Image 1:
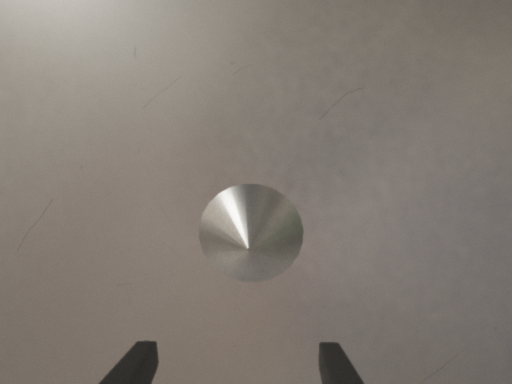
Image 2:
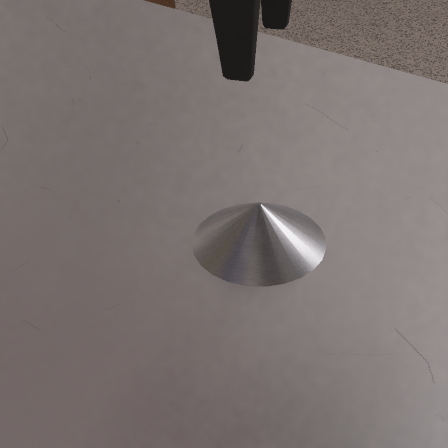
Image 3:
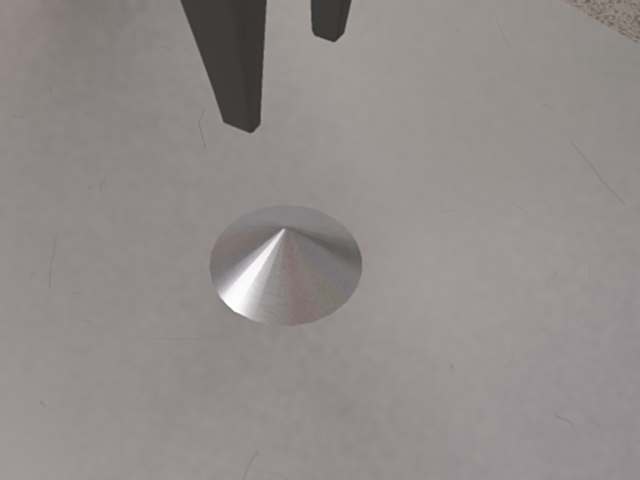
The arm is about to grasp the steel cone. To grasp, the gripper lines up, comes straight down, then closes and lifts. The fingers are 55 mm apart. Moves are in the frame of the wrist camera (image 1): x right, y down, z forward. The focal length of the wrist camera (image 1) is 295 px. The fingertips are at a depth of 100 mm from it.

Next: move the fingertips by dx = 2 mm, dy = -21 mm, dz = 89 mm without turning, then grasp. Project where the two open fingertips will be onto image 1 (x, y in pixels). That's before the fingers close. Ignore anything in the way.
(206, 244) and (292, 244)

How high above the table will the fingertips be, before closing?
16 mm

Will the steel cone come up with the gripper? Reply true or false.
false

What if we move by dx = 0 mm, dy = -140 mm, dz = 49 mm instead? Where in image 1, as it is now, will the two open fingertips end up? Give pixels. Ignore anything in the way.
(189, 26) and (298, 23)

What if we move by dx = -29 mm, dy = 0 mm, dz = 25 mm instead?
(110, 320) and (238, 321)

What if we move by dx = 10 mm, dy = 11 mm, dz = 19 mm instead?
(197, 355) and (333, 356)

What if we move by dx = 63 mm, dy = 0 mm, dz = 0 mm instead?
(341, 352) and (505, 353)

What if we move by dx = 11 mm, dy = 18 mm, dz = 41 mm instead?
(209, 343) and (323, 344)

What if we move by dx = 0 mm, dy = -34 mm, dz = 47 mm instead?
(189, 234) and (298, 233)
